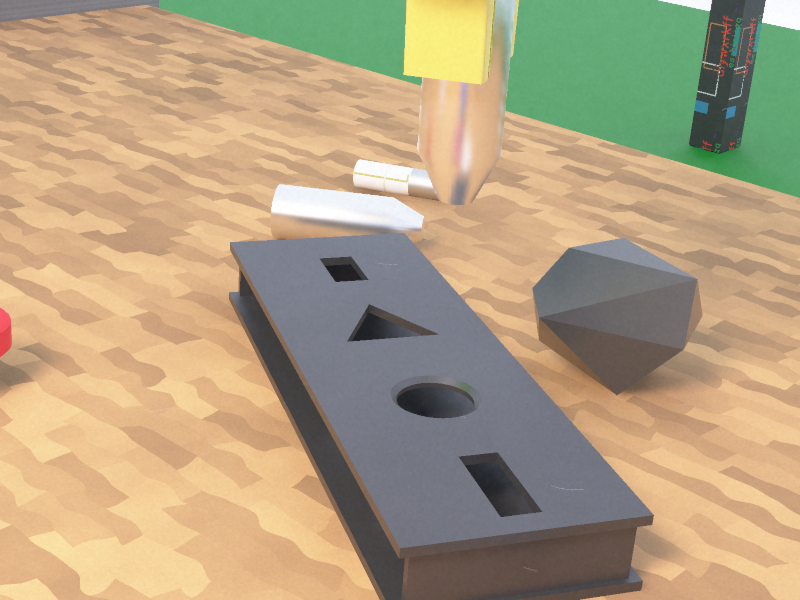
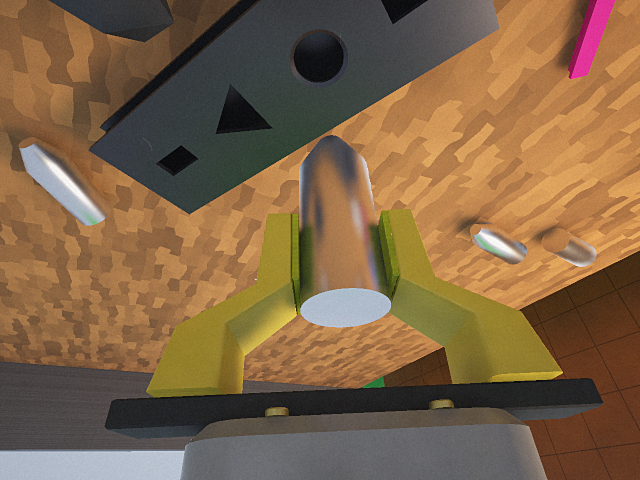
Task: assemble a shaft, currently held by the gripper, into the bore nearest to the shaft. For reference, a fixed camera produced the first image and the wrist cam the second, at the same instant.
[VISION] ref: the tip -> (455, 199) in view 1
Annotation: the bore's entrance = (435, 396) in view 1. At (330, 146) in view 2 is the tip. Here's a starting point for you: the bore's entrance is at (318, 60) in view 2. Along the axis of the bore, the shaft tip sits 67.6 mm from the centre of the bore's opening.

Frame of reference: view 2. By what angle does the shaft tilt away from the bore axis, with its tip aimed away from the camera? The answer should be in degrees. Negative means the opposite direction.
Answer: -1
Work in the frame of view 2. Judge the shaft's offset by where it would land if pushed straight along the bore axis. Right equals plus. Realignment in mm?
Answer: -1 mm
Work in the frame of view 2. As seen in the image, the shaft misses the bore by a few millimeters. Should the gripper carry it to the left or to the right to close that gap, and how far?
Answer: To the left, 1 mm
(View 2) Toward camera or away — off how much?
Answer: 1 mm toward the camera.
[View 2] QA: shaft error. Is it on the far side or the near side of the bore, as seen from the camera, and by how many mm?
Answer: Near side, 1 mm
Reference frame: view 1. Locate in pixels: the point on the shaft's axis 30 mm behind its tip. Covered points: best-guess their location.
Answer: (463, 101)
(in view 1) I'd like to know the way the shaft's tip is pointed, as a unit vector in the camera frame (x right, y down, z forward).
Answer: [-0.06, 0.92, 0.38]
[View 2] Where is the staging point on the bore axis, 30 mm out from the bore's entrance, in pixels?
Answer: (322, 94)
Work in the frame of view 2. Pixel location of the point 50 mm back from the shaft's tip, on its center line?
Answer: (340, 254)
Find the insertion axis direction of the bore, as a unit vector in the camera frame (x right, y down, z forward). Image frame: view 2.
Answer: [-0.06, -0.80, 0.59]
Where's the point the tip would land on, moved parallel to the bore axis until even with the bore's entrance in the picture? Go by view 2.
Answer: (320, 58)
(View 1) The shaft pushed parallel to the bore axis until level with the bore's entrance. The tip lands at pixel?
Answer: (437, 398)
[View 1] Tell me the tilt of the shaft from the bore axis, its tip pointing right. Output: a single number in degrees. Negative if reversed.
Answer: 0
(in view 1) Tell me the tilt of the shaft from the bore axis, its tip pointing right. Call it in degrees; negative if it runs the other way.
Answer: 0
